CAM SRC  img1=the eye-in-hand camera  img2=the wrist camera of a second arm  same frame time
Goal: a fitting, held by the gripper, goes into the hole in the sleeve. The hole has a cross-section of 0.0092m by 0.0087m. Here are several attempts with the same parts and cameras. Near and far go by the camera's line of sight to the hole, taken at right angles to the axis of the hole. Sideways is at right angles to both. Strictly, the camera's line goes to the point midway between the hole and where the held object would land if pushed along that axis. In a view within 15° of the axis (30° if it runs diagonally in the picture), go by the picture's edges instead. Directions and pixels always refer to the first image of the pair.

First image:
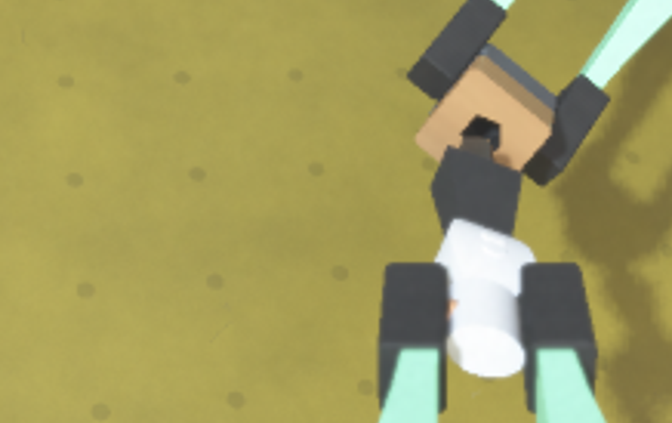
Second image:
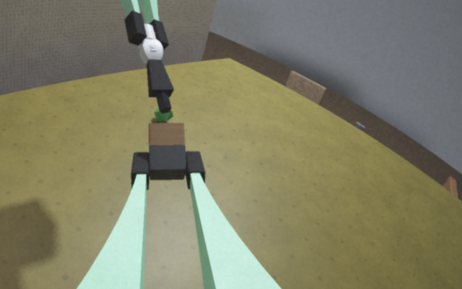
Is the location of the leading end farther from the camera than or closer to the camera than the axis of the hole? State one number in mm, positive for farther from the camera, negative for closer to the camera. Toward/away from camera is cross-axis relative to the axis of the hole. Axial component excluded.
-0.1
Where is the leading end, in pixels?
[474, 153]
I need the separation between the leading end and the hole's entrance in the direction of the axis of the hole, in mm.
14.5 mm

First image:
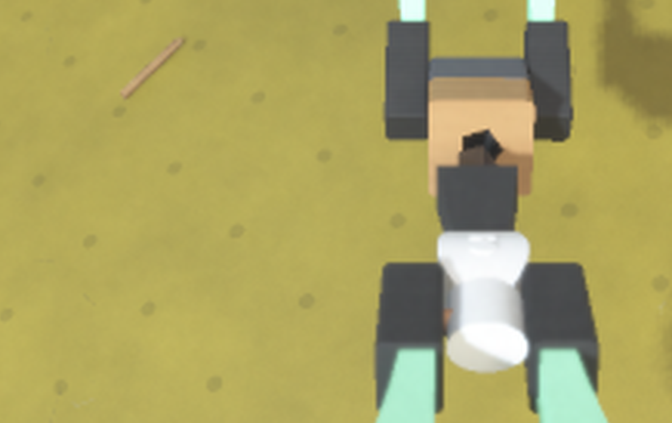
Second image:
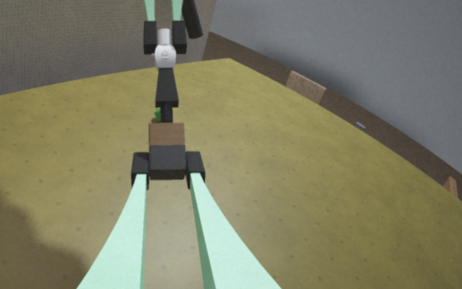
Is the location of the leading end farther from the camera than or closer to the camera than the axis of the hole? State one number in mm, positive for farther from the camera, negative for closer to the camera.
+0.7
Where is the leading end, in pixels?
[475, 163]
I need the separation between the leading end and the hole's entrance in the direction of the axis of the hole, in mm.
5.8 mm

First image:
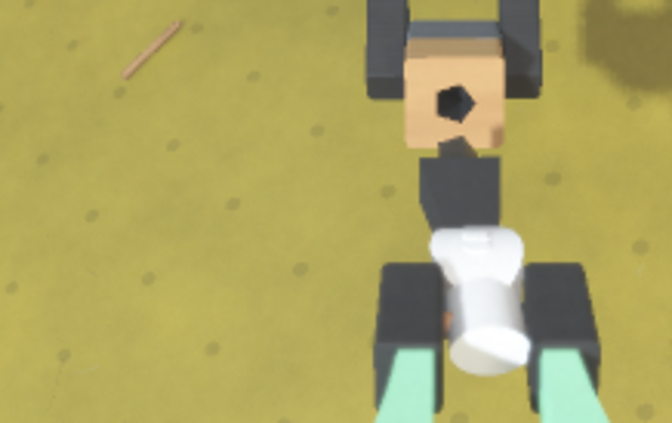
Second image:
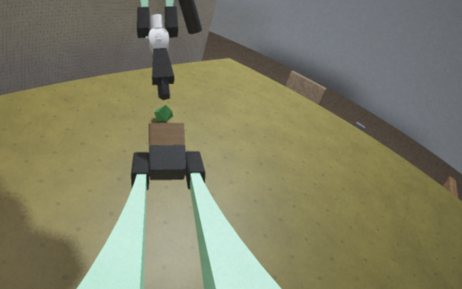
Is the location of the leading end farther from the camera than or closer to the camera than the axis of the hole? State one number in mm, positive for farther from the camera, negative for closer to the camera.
+1.4
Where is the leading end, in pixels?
[455, 153]
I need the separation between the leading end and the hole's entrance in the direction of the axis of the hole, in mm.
25.7 mm
